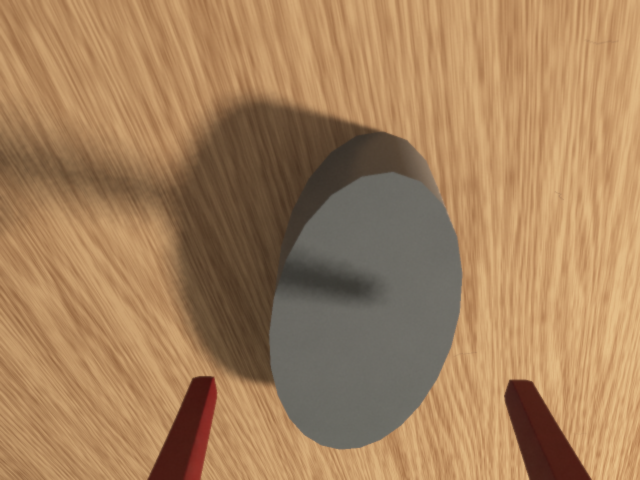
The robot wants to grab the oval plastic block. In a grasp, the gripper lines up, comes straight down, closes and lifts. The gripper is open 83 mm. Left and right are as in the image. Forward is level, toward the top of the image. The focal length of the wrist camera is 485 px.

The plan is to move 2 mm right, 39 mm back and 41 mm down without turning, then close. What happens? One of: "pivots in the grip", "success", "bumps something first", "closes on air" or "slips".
success
